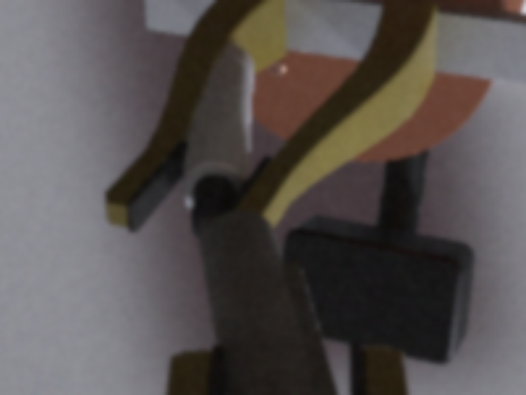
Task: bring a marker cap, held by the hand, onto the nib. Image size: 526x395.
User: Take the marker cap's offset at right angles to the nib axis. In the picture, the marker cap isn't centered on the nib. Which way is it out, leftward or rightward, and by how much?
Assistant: Rightward, 4.5 mm
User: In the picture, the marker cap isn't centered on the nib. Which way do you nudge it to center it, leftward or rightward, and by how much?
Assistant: Leftward, 4.5 mm
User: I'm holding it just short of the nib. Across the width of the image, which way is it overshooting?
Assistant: To the right.
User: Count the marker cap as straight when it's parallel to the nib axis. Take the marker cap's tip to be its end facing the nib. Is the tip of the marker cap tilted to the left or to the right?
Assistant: The tip is tilted to the left.
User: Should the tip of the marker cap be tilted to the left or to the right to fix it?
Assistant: The tip should be tilted to the right.
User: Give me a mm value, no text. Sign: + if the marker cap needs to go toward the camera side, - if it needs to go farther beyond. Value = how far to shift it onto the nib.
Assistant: -13.3
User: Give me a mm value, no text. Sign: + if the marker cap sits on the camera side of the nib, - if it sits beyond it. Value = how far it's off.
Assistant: 13.3
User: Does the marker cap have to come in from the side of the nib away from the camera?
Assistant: No
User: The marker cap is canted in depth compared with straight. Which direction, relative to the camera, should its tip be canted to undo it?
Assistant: Away from the camera
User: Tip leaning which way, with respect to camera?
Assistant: Toward the camera.
